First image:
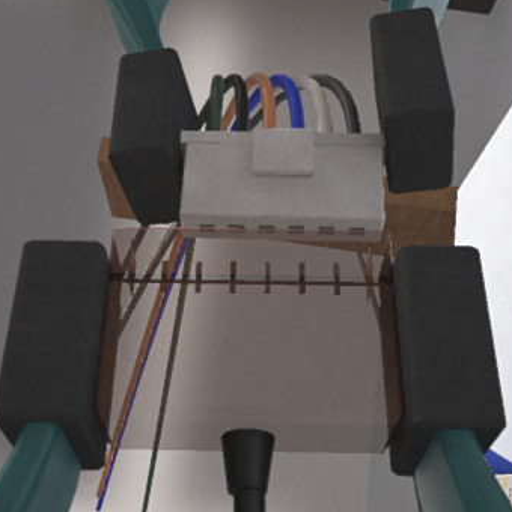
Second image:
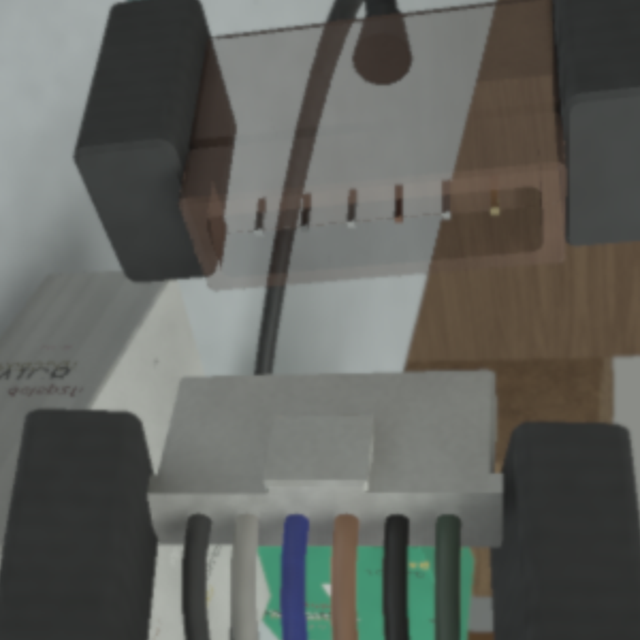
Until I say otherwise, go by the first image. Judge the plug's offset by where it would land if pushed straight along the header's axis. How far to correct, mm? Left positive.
4.0 mm

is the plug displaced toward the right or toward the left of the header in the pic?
toward the right

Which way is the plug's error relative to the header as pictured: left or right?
Right

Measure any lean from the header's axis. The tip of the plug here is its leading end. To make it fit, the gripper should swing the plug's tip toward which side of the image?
Right

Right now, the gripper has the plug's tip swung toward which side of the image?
Left

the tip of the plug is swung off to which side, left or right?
left

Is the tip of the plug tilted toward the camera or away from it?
away

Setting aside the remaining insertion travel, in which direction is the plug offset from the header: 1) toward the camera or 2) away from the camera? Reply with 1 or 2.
2
